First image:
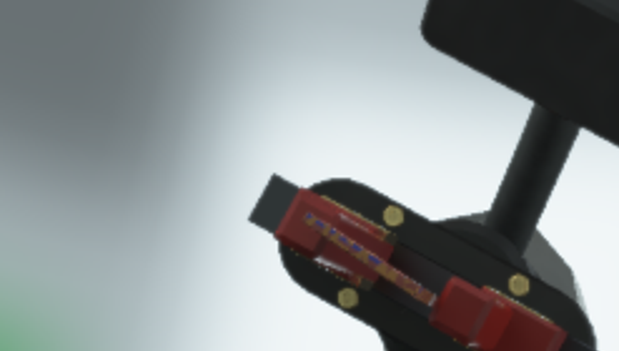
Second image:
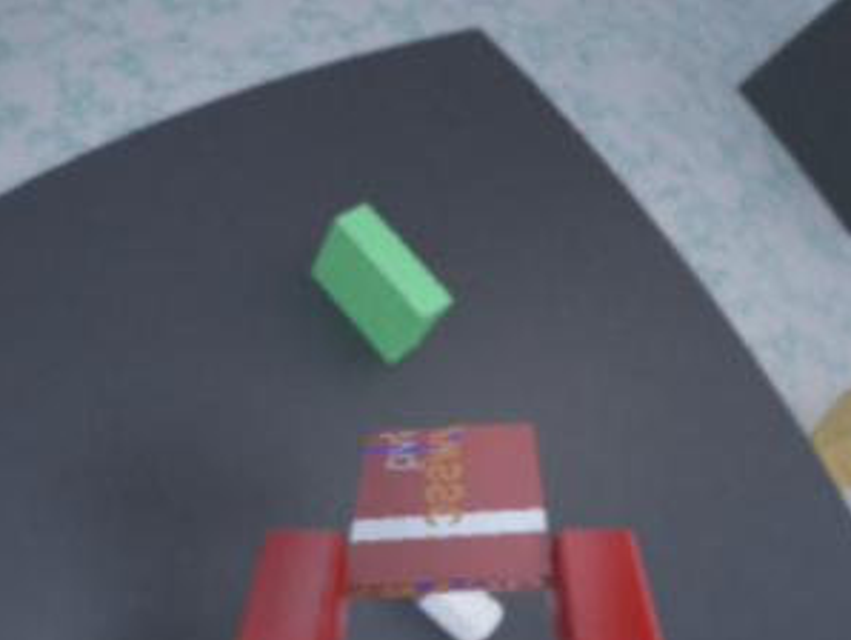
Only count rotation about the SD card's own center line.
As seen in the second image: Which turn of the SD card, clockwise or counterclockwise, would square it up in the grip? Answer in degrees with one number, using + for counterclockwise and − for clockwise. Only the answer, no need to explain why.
-4.9
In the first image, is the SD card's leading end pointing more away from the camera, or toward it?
toward
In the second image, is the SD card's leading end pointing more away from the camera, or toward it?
away
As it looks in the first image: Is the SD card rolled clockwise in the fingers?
yes
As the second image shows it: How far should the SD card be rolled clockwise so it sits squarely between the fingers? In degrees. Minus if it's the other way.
4.9
